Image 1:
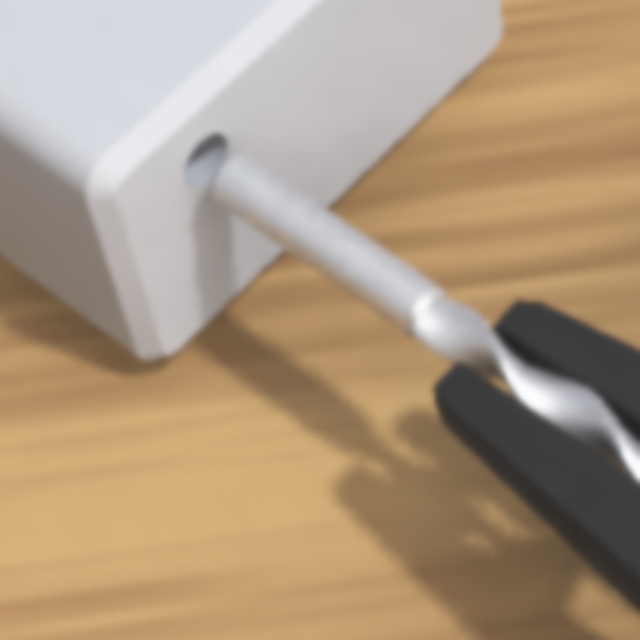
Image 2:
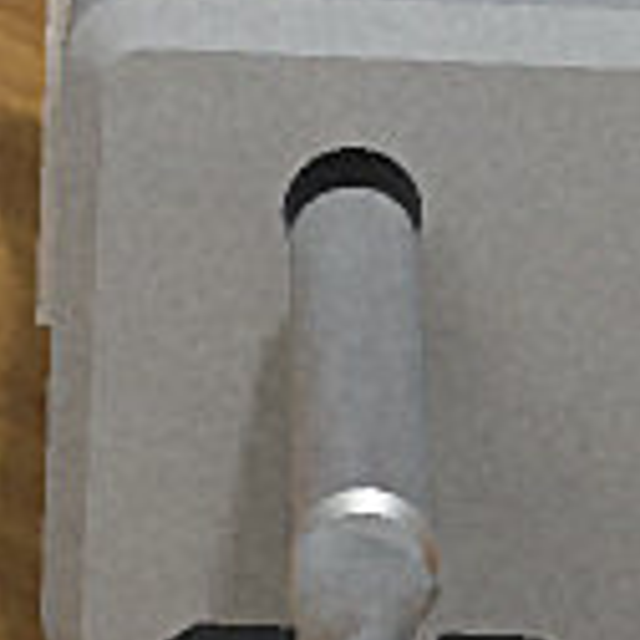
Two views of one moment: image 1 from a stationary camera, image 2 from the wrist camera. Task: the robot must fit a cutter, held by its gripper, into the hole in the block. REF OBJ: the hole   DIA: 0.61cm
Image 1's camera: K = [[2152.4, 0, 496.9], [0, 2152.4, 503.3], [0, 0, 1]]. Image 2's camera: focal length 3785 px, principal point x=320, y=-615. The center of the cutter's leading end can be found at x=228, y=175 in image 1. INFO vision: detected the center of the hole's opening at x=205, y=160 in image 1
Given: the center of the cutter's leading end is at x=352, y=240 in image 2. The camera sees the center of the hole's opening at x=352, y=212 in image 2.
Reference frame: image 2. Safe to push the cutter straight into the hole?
Yes. It's lined up and straight, so slide it straight in.
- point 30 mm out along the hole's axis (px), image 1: x=439, y=321
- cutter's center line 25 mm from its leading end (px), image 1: x=422, y=310
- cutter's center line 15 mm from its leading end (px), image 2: x=358, y=415
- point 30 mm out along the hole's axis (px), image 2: x=364, y=585
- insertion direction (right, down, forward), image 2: [-0.01, -0.23, 0.97]
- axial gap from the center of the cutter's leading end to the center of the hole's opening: 3.1 mm
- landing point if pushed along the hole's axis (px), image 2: x=351, y=208
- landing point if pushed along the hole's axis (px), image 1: x=205, y=159
